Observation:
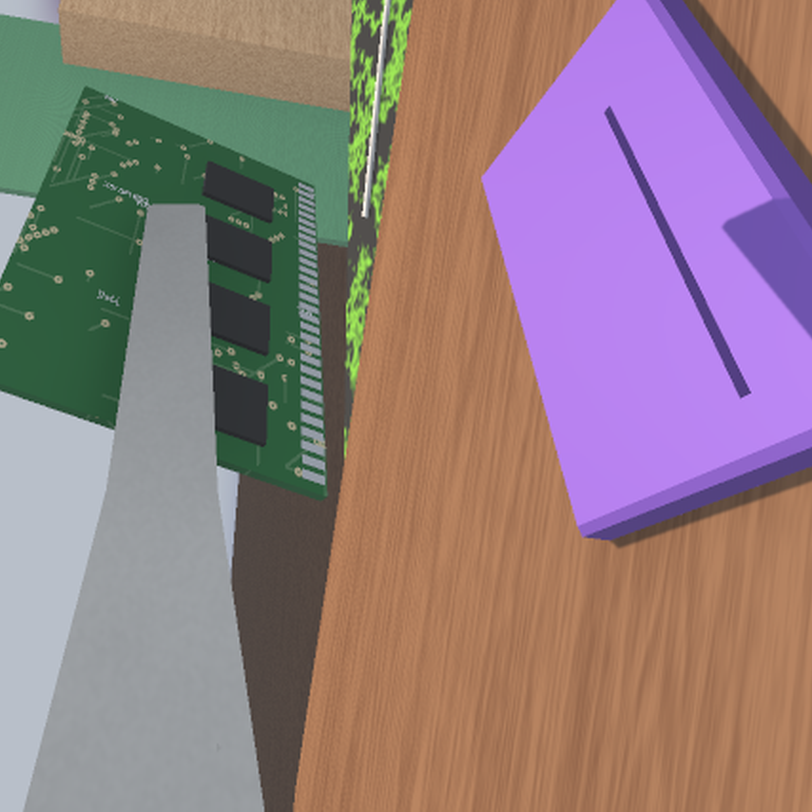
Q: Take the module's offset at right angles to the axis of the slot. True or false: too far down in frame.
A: True
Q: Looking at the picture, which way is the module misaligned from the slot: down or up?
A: Down
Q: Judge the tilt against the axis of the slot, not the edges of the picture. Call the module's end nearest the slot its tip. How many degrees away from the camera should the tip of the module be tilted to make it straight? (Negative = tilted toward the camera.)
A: -8.5°
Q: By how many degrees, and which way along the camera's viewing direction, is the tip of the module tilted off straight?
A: 8.5° away from the camera
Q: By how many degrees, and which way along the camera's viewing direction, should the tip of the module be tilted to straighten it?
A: 8.5° toward the camera
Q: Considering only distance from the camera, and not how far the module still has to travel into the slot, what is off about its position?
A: It is too close to the camera
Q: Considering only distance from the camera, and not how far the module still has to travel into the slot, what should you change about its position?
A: Move it farther from the camera
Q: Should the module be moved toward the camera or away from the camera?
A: away from the camera
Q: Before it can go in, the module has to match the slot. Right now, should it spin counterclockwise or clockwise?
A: clockwise
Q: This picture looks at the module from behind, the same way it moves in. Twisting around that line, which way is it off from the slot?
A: Counterclockwise.
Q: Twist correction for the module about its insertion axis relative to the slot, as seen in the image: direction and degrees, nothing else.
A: clockwise 8.5°
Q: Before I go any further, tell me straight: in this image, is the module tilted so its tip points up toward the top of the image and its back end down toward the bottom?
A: No
